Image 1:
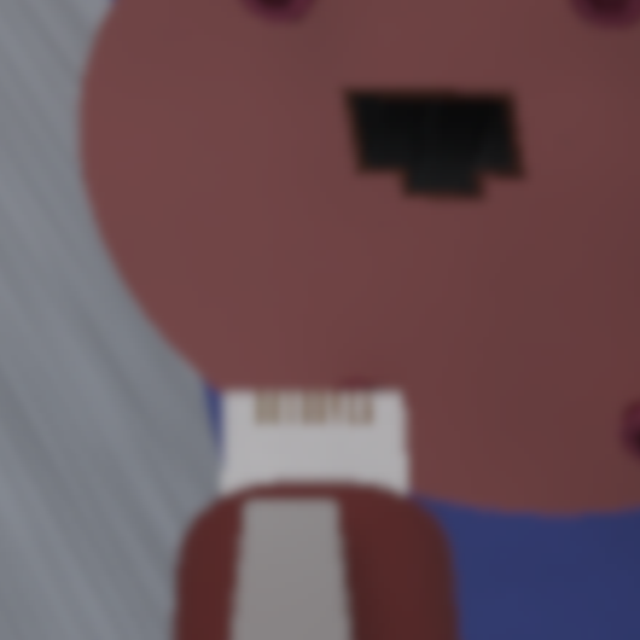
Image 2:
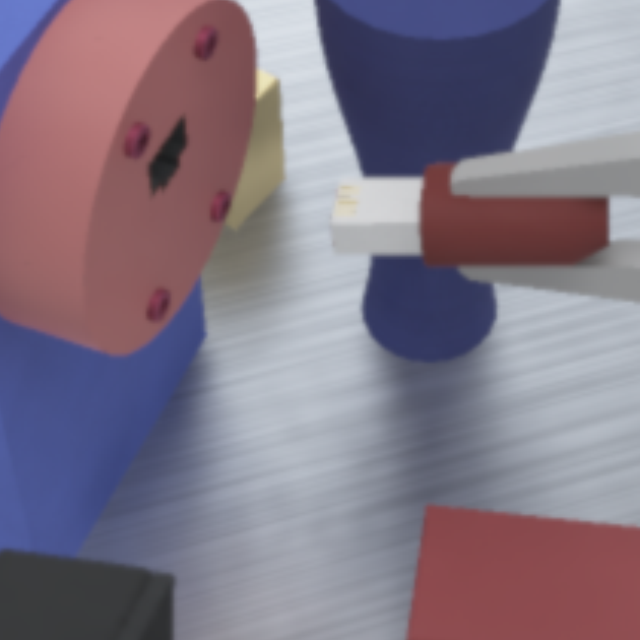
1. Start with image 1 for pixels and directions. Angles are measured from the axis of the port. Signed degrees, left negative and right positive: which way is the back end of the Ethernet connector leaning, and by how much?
+12°
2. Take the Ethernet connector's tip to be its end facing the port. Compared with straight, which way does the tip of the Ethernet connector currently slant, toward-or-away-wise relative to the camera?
Away from the camera
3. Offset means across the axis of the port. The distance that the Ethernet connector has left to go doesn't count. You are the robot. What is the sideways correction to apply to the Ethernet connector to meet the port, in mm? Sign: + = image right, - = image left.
+0.8 mm
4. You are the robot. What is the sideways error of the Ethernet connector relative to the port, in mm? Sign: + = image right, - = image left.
-0.8 mm
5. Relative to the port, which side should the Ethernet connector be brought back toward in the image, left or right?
Right
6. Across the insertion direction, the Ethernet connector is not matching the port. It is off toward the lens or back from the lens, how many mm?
Back from the lens, 1.4 mm.
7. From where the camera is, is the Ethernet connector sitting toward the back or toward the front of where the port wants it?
back
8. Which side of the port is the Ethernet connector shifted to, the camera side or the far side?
The far side, 1.4 mm.
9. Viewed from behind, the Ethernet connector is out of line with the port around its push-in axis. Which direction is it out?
Clockwise
